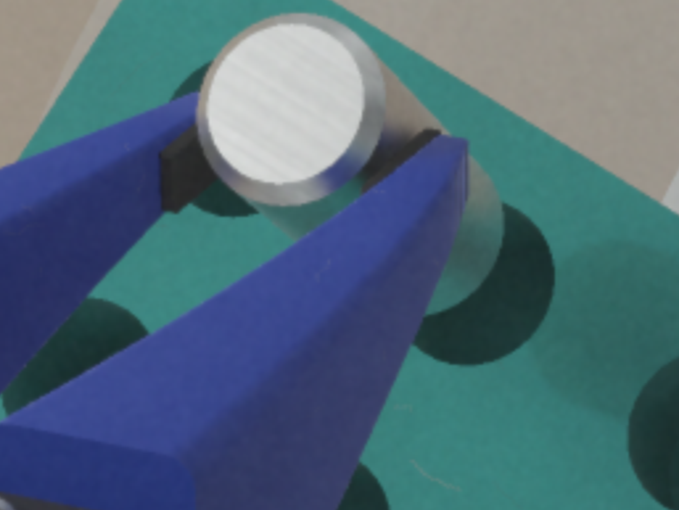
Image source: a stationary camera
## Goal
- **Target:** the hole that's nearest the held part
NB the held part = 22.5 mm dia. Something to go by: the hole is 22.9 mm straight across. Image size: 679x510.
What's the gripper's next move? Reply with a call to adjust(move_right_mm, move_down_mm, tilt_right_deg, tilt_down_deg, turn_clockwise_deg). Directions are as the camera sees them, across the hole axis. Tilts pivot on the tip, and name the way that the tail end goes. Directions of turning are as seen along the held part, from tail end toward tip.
adjust(0.0, 0.1, 0, 0, 0)
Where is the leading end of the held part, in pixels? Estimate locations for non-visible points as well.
(422, 233)
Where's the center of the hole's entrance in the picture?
(471, 281)
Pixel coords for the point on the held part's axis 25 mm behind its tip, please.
(362, 176)
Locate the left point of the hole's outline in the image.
(389, 286)
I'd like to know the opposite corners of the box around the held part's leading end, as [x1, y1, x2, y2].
[352, 163, 492, 304]
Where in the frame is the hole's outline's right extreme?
(554, 277)
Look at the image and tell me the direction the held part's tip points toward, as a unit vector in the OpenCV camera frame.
[0.19, 0.11, 0.98]
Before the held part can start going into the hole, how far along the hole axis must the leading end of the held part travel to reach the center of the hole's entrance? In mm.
22.7 mm
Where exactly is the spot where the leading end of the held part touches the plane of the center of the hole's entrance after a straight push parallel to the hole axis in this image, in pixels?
(471, 280)
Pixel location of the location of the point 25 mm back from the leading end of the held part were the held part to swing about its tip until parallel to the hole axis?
(362, 176)
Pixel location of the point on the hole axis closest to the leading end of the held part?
(422, 234)
